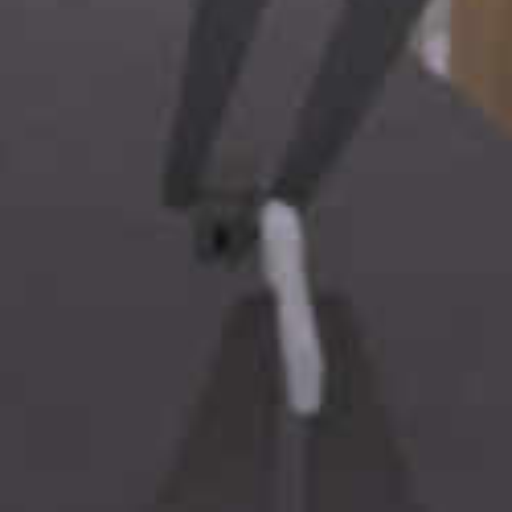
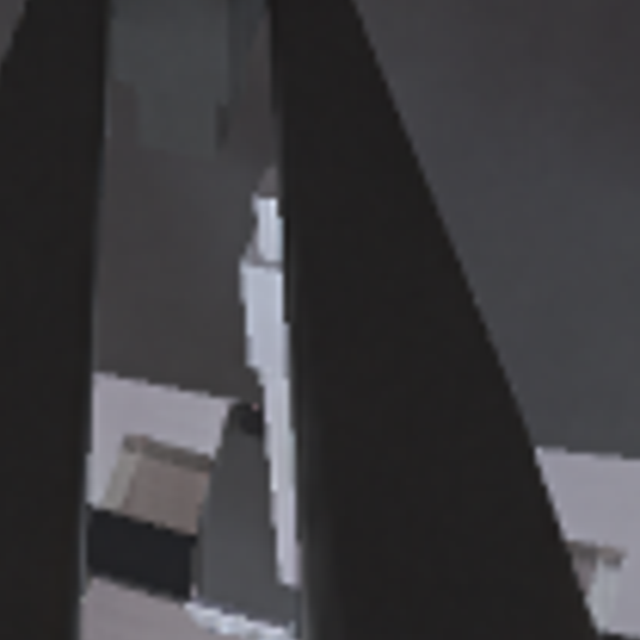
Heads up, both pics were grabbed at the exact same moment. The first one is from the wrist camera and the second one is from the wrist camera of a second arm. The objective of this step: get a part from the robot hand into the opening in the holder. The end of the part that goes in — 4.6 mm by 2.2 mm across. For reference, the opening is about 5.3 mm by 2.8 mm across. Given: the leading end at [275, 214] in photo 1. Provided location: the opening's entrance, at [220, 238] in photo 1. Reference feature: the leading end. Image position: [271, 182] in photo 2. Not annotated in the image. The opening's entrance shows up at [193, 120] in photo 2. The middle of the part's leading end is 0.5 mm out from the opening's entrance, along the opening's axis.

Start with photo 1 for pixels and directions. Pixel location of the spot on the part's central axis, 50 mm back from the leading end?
[294, 316]

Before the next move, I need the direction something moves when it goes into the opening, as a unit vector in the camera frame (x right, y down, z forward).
[0.01, -0.09, 1.00]

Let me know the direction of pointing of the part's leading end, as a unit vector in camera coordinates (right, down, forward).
[-0.06, -0.09, 0.99]

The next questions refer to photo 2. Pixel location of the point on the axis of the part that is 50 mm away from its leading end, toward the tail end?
[292, 469]

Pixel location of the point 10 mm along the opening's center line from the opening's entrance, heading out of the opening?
[194, 187]

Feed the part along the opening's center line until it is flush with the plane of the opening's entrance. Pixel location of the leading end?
[272, 178]

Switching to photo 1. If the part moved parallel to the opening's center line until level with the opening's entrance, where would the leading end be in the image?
[275, 213]

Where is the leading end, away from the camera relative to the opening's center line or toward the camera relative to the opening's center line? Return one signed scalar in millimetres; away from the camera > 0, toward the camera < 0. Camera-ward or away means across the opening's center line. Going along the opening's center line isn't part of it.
-6.4

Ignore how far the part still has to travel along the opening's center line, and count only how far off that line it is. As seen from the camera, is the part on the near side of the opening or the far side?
near

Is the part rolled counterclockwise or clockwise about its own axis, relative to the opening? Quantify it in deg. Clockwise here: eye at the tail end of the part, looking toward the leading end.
Hard to tell from this view: somewhere between 20 degrees clockwise and 19 degrees counterclockwise. I'd look again from closer, or from another side.

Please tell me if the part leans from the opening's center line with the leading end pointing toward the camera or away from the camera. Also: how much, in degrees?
Away, 1 degree

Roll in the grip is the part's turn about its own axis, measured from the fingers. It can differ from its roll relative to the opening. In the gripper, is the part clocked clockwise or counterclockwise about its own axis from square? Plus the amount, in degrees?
Can't tell exactly from this view: probably between 20 degrees clockwise and 20 degrees counterclockwise. A closer look or another angle would help.

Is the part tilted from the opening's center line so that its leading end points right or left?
Left

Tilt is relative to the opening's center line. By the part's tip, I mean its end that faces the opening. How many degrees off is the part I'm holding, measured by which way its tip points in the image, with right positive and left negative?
-4°
